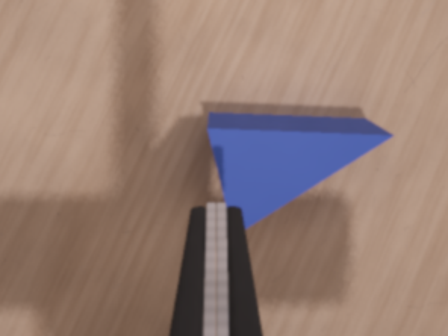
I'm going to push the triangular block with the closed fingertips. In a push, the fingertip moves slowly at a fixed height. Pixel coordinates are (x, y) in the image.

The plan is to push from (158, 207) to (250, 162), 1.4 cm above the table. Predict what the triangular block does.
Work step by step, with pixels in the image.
In the image, it goes mostly right.
The center of mass is at (273, 154).
The push's line passes through the center of mass.
Pushing right, through the center of mass, slides it with almost no turn.
Answer: It slides along with almost no turn.
